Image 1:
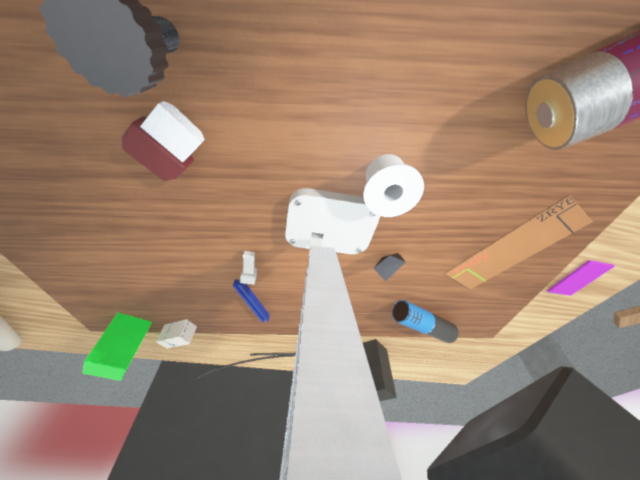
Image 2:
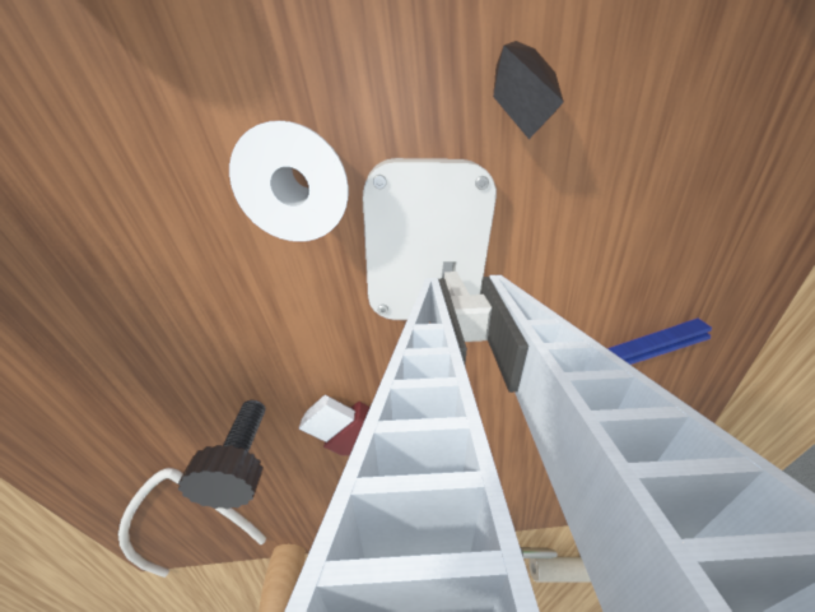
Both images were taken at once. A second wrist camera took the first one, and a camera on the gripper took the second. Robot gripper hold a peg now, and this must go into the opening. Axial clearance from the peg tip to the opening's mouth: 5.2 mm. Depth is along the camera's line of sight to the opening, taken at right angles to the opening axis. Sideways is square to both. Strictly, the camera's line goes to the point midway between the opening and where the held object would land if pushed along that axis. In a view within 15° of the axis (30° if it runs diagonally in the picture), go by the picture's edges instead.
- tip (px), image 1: (315, 240)
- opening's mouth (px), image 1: (316, 236)
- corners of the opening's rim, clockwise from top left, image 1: (311, 232), (323, 234), (322, 239), (310, 237)
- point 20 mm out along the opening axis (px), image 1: (316, 257)
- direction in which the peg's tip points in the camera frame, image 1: [-0.06, -0.69, 0.72]
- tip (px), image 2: (450, 281)
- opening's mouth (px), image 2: (449, 272)
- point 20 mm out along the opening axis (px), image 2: (459, 300)
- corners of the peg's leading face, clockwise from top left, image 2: (444, 272), (456, 271), (455, 291), (443, 291)
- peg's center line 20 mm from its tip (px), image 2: (462, 309)
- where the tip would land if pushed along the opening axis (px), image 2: (447, 275)
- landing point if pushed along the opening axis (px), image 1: (315, 235)

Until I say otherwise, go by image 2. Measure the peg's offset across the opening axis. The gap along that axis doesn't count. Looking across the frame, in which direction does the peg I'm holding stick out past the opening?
To the left.

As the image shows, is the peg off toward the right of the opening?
No

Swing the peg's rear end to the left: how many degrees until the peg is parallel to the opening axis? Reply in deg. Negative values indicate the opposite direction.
+3

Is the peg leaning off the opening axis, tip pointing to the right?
no

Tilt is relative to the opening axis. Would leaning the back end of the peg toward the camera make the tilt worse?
Yes

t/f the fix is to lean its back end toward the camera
false

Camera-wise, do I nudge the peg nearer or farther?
nearer

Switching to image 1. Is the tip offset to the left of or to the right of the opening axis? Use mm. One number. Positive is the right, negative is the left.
-1.1

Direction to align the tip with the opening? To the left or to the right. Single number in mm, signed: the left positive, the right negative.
-1.1
